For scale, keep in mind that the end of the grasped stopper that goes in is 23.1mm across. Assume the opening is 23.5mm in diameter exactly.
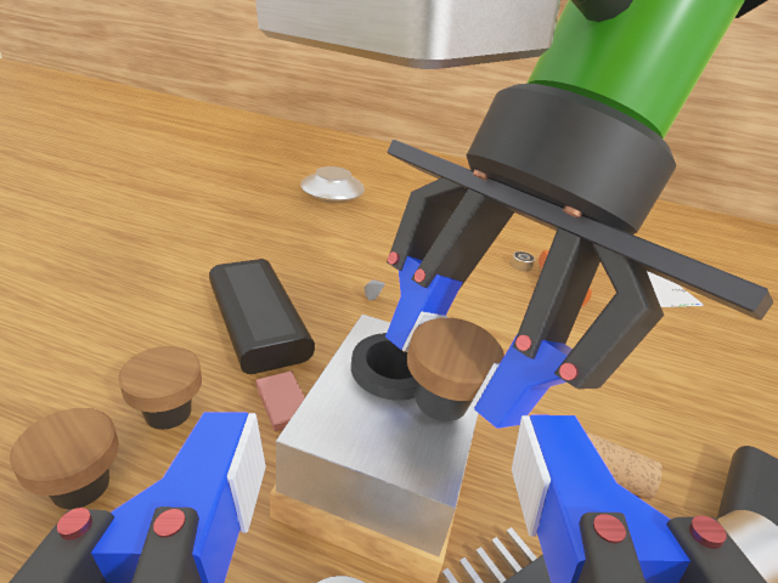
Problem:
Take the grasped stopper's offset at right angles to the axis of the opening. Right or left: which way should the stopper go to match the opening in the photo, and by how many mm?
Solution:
Left, 21.0 mm

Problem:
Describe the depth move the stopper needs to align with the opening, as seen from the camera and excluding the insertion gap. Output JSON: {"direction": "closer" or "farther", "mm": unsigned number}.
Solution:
{"direction": "farther", "mm": 17.5}

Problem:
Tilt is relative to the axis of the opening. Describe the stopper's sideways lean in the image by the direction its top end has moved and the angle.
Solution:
Right, 2°

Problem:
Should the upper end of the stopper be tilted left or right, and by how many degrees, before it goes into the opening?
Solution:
Left, 2 degrees

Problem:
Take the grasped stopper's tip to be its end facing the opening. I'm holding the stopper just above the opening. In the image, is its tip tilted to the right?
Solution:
No
